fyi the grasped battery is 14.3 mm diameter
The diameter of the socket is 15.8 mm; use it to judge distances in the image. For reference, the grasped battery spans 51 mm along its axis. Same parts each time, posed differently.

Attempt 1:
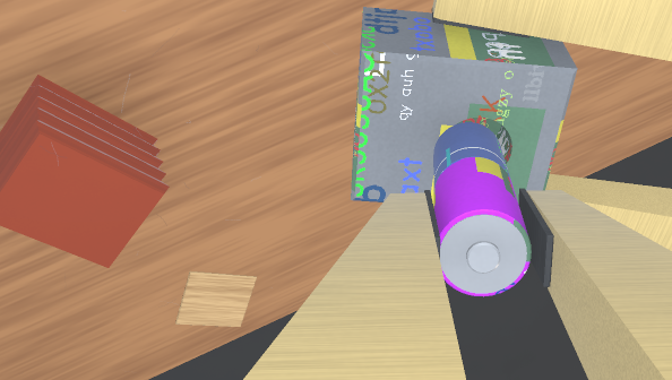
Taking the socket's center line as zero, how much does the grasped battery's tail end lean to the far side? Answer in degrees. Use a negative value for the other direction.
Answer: -13
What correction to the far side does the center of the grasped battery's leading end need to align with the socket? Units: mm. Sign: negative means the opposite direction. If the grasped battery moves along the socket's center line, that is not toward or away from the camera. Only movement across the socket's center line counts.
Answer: 2.5
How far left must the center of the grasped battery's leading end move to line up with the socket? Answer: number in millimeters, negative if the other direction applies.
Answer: -2.1
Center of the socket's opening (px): (476, 149)

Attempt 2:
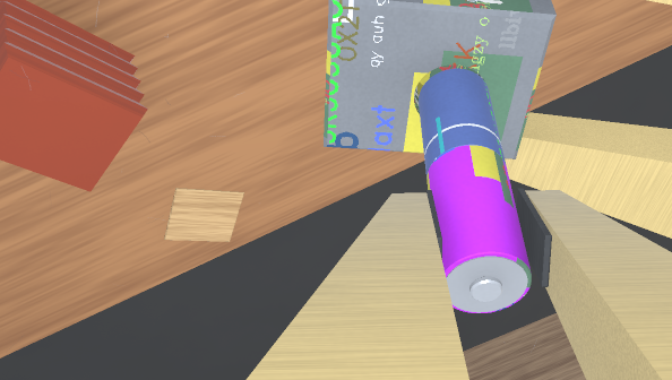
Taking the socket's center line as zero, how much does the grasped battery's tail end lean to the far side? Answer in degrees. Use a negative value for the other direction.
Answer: 0
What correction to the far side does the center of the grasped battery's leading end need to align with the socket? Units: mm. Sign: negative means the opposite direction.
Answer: 4.2
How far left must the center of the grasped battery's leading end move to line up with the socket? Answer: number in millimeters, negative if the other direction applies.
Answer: 0.5
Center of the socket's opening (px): (450, 97)

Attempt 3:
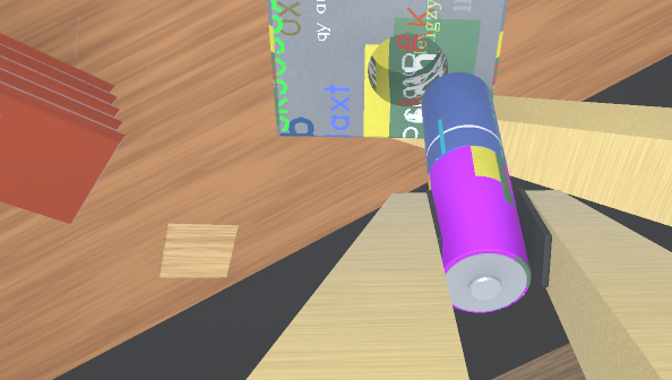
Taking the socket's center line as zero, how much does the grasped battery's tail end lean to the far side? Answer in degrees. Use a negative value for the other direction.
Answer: 2
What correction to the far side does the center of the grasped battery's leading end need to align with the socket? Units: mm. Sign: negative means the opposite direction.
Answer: -8.5
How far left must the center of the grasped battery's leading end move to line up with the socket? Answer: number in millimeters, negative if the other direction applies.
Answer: 8.6
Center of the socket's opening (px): (407, 71)

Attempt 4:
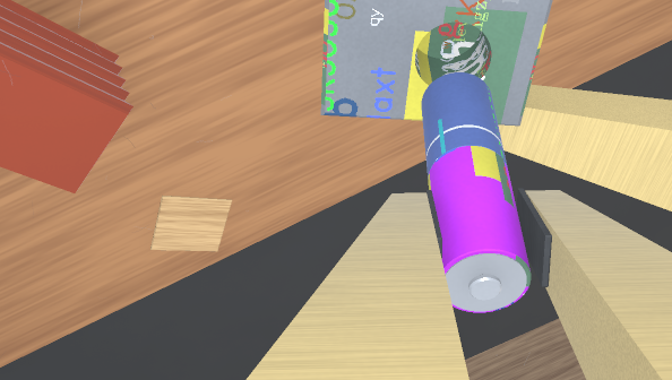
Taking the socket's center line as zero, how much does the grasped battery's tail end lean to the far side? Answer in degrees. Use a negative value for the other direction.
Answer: 0
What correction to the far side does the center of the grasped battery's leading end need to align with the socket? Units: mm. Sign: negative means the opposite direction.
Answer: -5.5
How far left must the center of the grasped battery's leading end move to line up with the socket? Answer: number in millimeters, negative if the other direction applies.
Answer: -1.3
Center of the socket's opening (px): (453, 58)

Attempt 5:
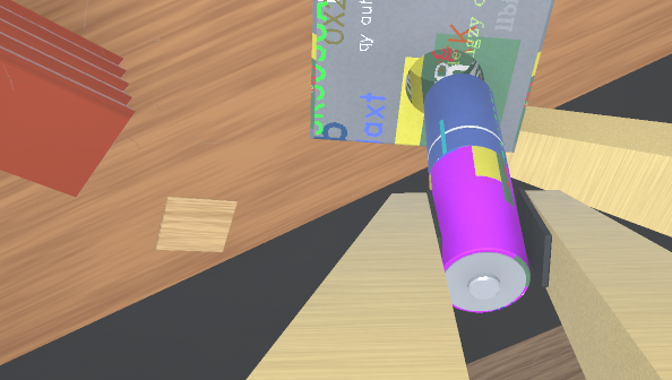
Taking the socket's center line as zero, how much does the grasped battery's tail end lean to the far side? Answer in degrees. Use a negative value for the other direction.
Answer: -1
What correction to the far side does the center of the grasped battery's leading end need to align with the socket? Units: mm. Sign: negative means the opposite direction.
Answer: -4.4
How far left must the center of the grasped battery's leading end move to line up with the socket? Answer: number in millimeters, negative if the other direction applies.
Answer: 2.2
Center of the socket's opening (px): (444, 84)

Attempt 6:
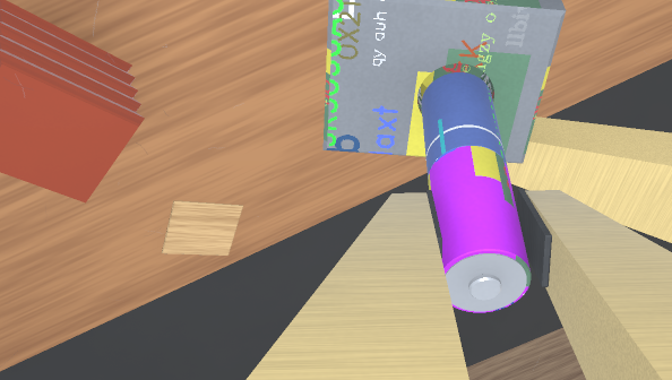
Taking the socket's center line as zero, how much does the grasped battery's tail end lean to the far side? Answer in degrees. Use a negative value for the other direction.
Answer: 0
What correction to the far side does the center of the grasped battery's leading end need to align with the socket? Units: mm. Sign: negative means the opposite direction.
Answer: 0.0
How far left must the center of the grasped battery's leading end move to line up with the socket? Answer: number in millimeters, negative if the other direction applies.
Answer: 0.0
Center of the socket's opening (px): (455, 97)
